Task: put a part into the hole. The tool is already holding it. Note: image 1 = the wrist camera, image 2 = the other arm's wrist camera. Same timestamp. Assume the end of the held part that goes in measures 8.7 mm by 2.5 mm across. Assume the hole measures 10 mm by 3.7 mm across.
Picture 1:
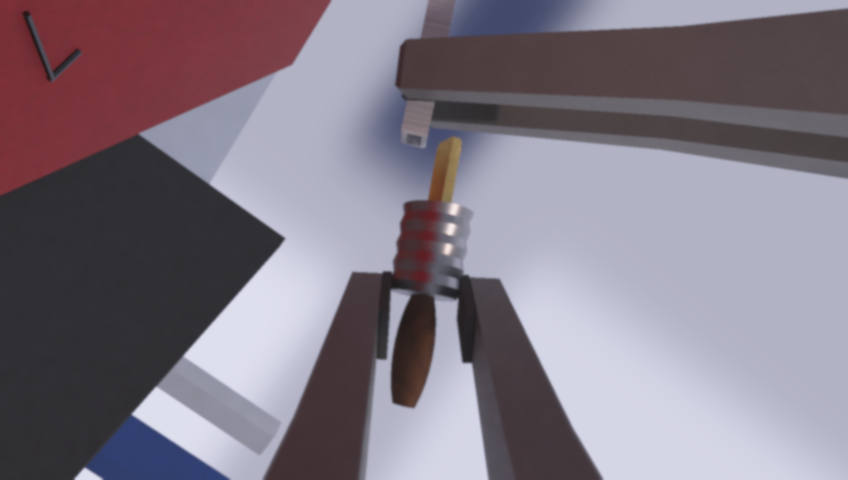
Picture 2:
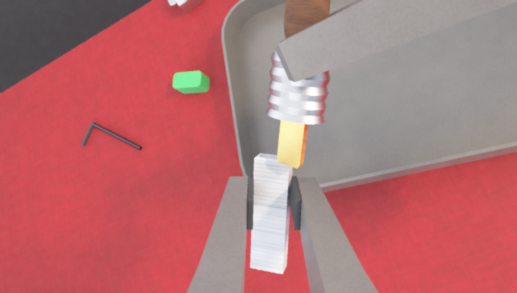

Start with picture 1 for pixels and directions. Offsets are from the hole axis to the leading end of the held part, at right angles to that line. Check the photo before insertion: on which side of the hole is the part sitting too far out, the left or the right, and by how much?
The right, 8.3 mm
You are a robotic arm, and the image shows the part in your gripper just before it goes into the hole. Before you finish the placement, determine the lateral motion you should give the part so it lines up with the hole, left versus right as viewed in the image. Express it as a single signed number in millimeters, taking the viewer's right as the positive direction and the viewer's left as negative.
-8.3 mm
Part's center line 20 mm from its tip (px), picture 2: (296, 104)
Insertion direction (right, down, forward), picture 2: [-0.04, 0.97, 0.25]
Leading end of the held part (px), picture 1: (450, 141)
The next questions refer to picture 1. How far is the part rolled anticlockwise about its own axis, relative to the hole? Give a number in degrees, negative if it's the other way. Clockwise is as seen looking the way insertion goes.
-19
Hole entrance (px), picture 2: (273, 157)
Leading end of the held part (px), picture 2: (289, 165)
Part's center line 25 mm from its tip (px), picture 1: (430, 248)
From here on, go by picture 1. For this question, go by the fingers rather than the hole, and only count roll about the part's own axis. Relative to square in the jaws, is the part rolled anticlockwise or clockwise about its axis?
Clockwise
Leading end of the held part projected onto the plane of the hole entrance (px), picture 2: (289, 166)
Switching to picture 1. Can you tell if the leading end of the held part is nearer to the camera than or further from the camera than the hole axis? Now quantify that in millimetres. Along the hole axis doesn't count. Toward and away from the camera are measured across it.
Nearer, 7.4 mm
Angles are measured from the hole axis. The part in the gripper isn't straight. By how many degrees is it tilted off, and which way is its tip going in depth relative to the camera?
3°, tip away from the camera
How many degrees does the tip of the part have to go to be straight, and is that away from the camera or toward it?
3°, toward the camera
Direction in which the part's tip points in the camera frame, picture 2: [-0.08, 0.95, 0.29]
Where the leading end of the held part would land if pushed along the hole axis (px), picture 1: (450, 139)
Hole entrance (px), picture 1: (413, 140)
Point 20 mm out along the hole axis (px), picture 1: (396, 222)
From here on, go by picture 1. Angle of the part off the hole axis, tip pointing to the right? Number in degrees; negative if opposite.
-1
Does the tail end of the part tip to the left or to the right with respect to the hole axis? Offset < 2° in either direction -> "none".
none
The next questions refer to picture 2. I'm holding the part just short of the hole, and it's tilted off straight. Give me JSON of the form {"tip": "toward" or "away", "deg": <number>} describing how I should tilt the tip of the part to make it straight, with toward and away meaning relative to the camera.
{"tip": "toward", "deg": 2}
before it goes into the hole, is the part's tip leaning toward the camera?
no
